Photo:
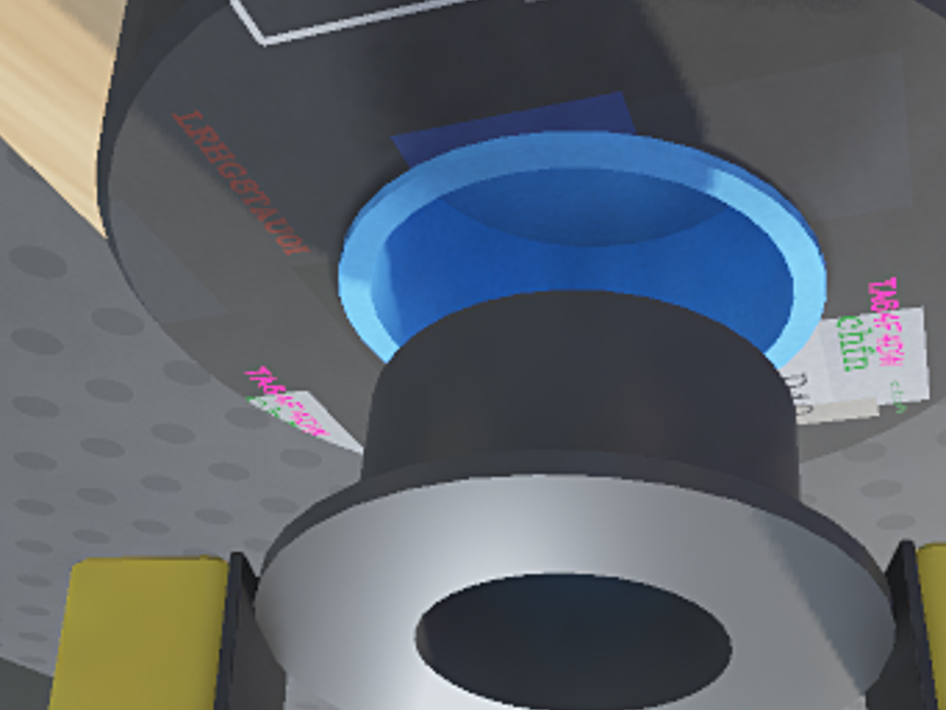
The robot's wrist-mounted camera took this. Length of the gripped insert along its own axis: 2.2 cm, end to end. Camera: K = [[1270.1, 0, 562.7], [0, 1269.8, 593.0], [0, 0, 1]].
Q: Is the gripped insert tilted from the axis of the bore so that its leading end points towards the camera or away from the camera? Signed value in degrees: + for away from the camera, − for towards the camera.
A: +8

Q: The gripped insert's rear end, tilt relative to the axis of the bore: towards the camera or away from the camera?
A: towards

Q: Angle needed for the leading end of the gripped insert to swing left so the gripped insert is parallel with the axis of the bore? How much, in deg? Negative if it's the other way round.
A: +1

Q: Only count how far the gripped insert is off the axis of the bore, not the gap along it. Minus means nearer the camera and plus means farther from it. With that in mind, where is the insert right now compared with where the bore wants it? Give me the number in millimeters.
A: +1.4 mm

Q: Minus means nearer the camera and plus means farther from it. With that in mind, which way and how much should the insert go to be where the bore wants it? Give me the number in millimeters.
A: -1.4 mm
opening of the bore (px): (581, 307)
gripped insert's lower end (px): (582, 434)
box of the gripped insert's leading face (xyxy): [371, 290, 797, 543]
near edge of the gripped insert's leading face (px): (588, 289)
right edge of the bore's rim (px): (790, 313)
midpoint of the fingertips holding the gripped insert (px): (572, 591)
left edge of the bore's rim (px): (372, 302)
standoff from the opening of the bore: 12.5 mm
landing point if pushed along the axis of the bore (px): (586, 316)
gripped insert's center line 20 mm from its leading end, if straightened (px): (576, 644)
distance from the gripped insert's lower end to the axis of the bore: 1.5 mm
